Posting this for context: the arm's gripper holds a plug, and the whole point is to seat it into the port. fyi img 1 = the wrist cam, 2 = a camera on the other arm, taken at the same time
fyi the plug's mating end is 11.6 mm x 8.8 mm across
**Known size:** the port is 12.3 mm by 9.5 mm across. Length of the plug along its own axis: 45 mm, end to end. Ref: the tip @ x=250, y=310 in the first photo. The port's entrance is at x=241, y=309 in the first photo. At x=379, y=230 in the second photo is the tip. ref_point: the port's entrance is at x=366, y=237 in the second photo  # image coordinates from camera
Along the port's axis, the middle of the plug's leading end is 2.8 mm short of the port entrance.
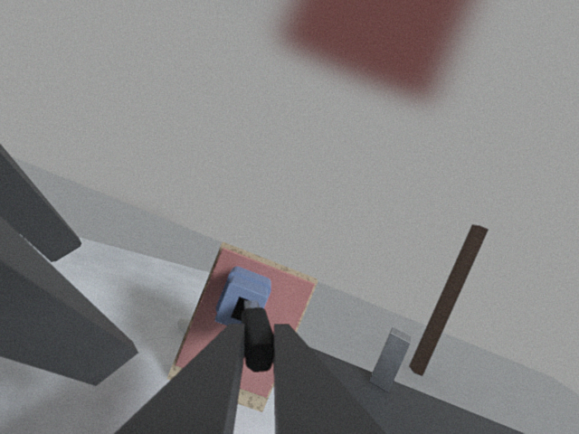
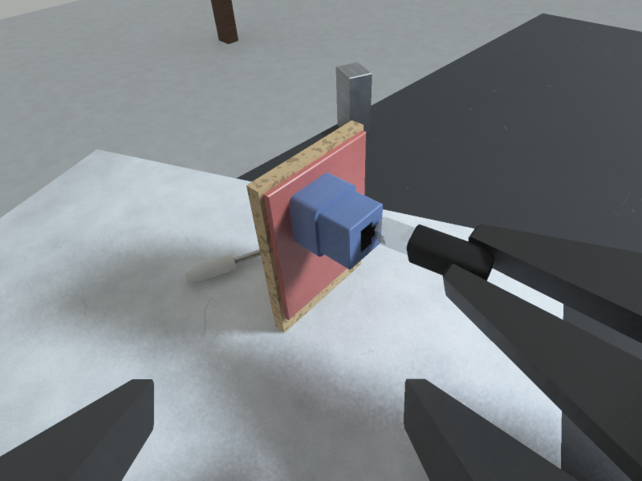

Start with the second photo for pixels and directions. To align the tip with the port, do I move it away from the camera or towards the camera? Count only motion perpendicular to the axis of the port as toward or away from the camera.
towards
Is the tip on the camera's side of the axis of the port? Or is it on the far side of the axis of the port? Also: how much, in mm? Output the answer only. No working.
1.6 mm to the far side
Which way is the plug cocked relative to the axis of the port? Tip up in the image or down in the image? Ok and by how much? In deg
7° down
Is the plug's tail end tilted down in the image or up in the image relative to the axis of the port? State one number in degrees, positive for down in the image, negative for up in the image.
-7
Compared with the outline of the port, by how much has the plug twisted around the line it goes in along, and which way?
Anticlockwise, 21°.
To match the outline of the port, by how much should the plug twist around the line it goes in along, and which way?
Clockwise, 21°.
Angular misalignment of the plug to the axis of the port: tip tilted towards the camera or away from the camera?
towards
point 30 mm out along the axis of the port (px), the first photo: x=235, y=333
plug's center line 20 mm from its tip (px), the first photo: x=254, y=328
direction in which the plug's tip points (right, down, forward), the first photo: [-0.20, -0.14, 0.97]
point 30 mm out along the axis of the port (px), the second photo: x=430, y=272
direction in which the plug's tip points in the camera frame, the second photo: [-0.84, -0.35, 0.42]
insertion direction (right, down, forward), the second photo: [-0.74, -0.43, 0.51]
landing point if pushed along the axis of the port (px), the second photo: x=373, y=227
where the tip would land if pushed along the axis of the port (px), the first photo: x=251, y=308
